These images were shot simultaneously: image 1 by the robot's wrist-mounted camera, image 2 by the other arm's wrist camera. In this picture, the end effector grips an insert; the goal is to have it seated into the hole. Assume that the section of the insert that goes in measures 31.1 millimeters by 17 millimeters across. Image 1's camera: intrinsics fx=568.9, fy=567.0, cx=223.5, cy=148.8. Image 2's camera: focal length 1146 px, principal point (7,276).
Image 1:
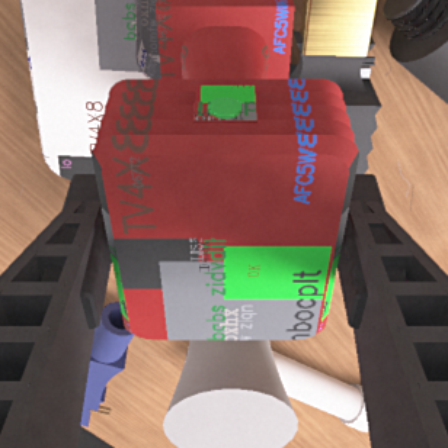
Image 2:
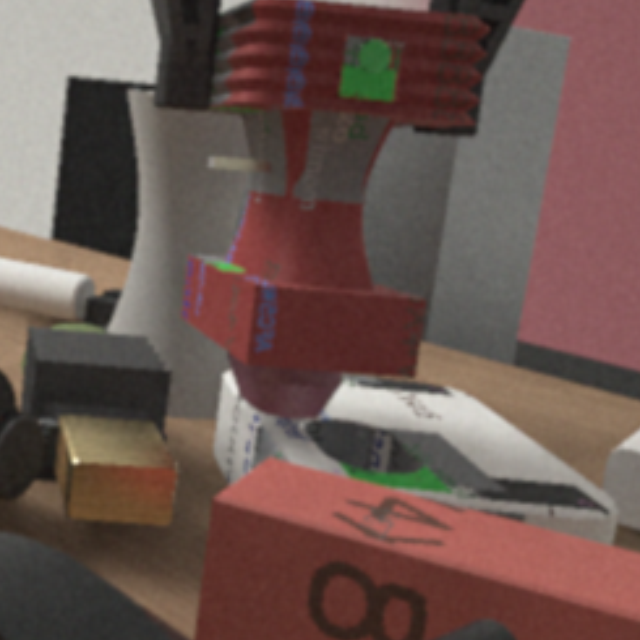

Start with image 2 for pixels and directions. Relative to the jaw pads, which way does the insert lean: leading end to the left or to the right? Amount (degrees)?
0.0°

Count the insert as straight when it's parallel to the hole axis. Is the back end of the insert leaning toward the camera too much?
No

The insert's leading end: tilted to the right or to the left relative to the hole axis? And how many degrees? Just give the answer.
1.1° right

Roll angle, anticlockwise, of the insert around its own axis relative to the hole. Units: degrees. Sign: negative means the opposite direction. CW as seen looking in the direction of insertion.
3.7

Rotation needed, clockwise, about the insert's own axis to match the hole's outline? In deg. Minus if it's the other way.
3.7
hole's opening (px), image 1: (168,33)
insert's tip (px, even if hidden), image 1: (224,53)
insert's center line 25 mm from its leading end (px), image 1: (224,106)
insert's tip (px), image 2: (277,405)
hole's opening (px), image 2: (359,443)
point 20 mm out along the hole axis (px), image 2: (375,339)
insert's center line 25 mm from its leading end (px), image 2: (294,273)
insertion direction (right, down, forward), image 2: [-0.09, 0.98, 0.18]
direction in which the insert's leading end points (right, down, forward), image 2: [-0.09, 0.99, 0.11]
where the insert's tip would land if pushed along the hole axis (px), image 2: (274,432)
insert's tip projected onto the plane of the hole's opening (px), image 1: (224,44)
